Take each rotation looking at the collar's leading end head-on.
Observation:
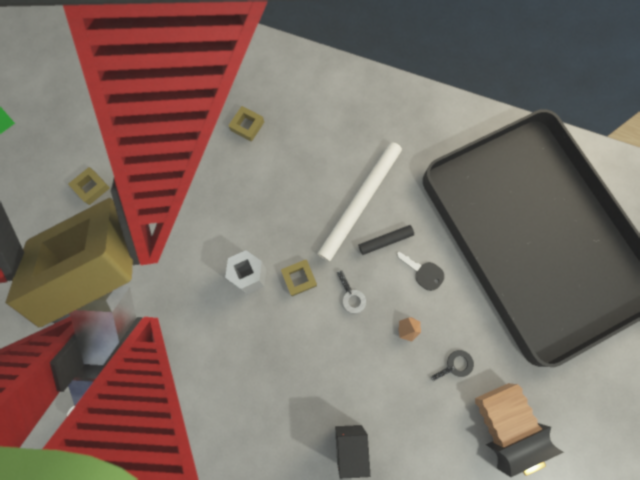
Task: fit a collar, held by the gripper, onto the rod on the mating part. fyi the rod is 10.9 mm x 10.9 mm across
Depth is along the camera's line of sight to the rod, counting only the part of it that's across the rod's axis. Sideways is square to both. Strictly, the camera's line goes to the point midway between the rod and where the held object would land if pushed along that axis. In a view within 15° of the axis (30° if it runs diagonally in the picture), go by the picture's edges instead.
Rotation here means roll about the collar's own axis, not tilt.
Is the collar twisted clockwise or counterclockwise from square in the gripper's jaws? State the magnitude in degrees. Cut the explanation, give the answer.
Clockwise, 4°
